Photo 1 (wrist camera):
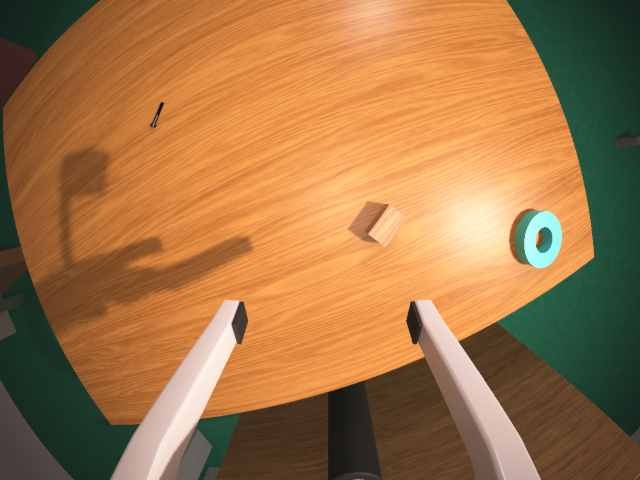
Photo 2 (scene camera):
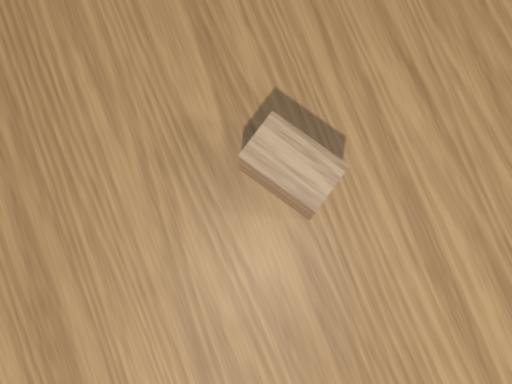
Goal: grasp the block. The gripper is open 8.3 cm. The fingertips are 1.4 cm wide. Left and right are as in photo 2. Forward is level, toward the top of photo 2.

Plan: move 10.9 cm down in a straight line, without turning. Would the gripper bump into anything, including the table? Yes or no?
No
